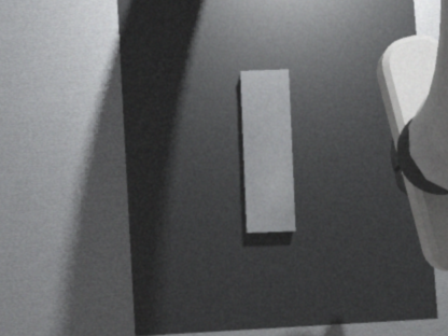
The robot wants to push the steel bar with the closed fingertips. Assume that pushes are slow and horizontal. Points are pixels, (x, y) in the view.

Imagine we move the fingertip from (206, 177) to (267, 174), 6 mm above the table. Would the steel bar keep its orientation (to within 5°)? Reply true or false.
false
